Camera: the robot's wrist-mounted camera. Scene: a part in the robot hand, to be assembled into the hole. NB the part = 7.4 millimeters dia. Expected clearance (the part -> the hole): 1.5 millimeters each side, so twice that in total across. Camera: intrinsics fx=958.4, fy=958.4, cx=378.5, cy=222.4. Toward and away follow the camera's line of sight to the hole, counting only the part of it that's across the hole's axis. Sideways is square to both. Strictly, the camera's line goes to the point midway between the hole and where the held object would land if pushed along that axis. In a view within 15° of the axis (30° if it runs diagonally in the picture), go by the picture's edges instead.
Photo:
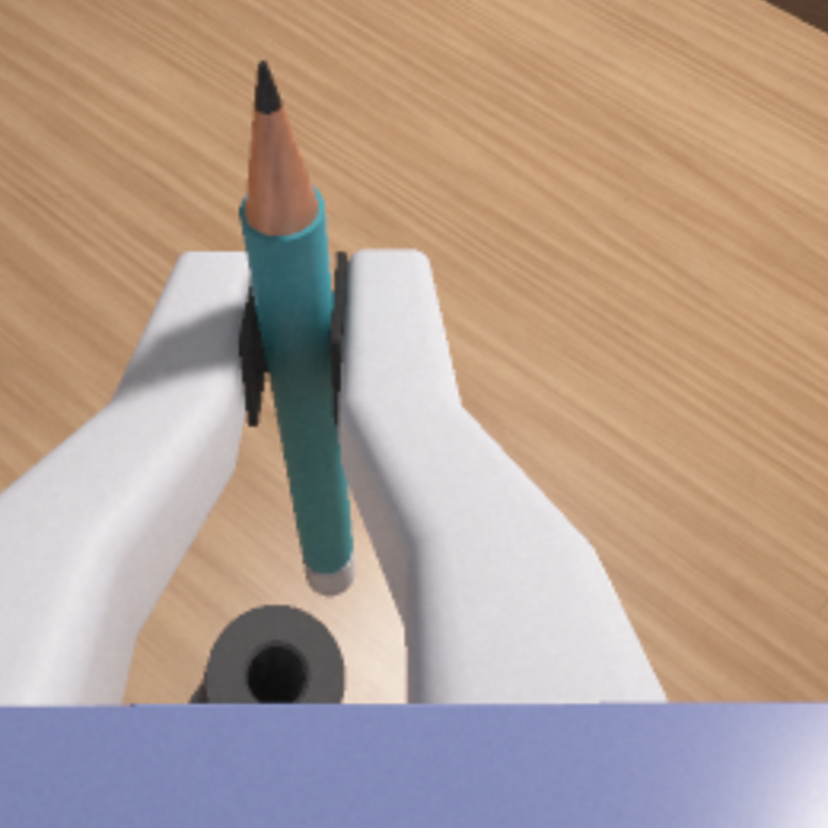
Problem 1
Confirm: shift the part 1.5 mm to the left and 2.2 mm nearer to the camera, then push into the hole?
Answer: Not yet. Tilt the part's upper end 12° to the right and 6° further from the camera, pivoting on its leading end. Then make that move, and push it straight in.
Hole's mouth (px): [276, 675]
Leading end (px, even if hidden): [330, 574]
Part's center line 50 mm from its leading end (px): [306, 394]
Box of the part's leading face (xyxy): [312, 556, 348, 592]
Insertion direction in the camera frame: [-0.21, 0.66, 0.72]
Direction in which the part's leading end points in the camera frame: [0.01, 0.67, 0.75]
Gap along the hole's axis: 41.4 mm
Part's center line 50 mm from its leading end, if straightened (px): [411, 393]
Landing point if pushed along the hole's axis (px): [289, 667]
